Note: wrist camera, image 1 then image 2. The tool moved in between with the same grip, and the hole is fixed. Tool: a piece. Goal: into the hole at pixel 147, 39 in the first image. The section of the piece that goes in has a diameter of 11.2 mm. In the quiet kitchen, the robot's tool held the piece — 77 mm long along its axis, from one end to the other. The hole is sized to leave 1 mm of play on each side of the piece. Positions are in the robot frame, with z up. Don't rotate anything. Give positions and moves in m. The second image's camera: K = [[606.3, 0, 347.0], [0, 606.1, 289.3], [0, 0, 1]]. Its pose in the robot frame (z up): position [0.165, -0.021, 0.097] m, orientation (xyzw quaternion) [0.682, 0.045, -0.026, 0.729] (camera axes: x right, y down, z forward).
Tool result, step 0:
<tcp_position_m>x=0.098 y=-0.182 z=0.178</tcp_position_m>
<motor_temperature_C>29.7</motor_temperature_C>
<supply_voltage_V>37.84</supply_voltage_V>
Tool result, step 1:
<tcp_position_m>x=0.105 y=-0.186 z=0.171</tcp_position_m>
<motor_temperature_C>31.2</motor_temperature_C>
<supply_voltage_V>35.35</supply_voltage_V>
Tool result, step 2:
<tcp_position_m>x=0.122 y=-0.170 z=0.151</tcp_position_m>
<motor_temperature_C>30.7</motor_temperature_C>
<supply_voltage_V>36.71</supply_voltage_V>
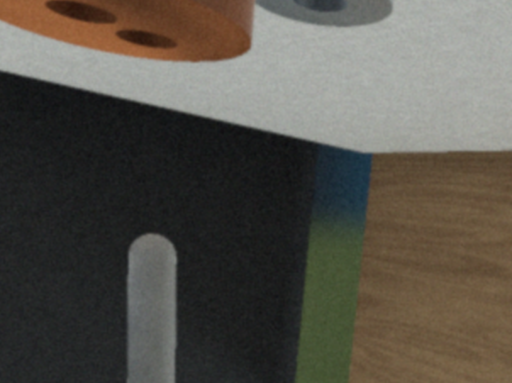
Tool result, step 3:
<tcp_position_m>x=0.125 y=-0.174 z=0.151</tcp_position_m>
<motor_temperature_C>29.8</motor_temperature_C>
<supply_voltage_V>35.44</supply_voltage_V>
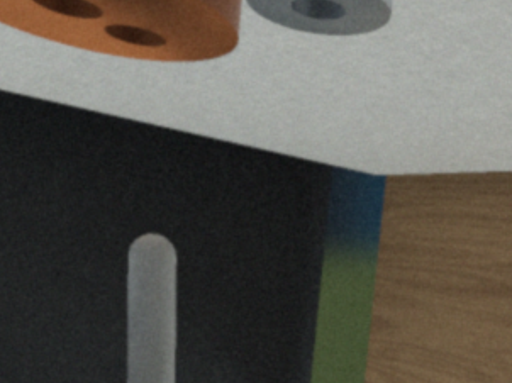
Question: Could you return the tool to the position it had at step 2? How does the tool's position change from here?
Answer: x=-0.003 y=0.004 z=0.000
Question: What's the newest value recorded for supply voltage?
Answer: 35.44 V
